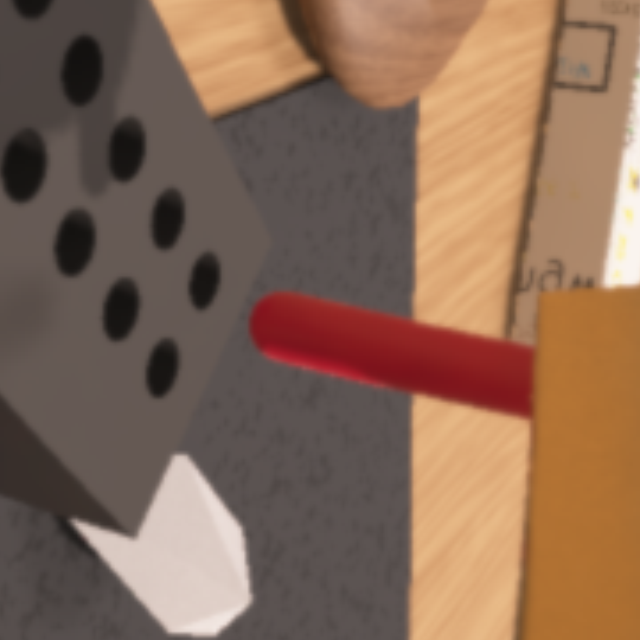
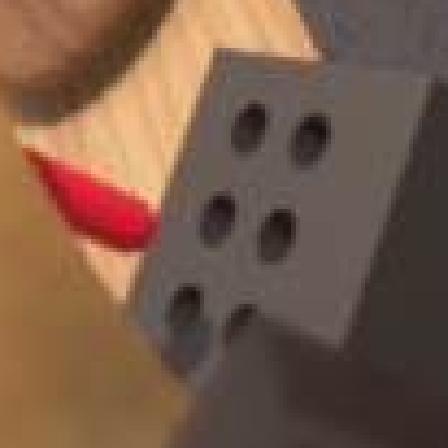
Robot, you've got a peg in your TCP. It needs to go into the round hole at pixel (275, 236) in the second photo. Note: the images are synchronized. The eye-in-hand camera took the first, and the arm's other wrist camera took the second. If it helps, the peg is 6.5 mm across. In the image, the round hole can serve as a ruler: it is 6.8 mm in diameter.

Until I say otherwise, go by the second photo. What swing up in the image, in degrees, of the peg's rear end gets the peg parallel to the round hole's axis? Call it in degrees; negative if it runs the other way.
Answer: -2
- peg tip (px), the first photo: (253, 318)
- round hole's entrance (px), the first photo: (121, 309)
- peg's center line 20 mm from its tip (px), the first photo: (455, 366)
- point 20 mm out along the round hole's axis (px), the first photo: (296, 347)
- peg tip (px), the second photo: (148, 234)
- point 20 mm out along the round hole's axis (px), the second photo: (142, 183)
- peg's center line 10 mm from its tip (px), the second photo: (78, 203)
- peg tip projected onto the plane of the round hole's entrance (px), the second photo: (263, 277)
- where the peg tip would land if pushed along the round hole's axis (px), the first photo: (100, 285)
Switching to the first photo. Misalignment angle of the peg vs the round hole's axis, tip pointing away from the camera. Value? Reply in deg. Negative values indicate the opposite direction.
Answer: -2
